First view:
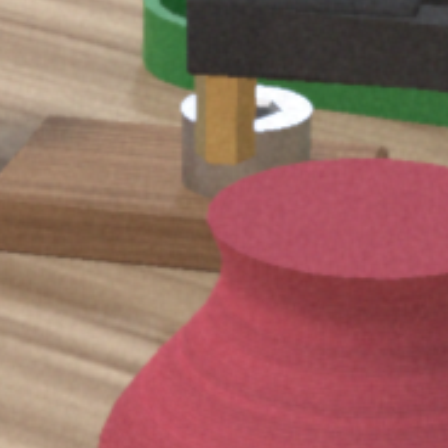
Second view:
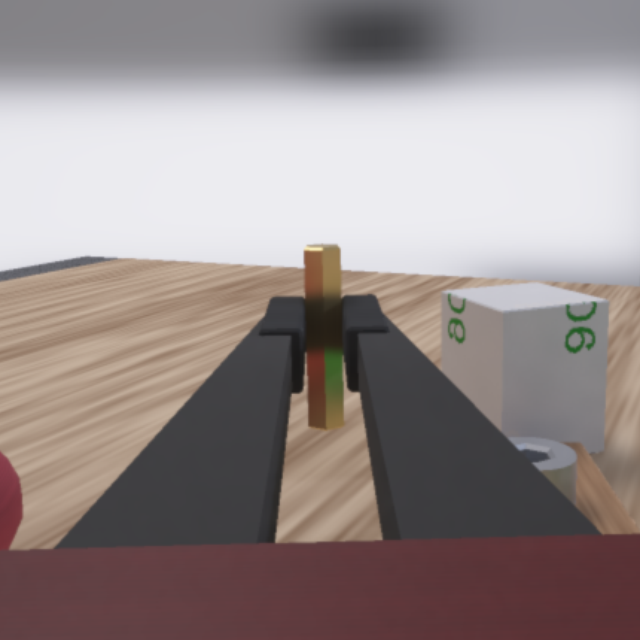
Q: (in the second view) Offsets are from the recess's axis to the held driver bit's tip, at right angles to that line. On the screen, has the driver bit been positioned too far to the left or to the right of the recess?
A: It has been positioned too far to the left.
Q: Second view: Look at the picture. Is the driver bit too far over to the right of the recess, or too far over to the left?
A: left
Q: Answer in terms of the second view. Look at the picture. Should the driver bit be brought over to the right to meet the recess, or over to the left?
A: right
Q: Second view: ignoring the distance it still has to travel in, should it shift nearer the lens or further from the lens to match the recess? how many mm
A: further from the lens, 9.6 mm
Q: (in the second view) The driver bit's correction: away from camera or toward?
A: Away from the camera.
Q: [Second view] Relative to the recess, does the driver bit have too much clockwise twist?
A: No.
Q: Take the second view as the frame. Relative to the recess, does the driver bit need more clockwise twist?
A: Yes.
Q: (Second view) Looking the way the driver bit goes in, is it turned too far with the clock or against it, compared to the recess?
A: Against it
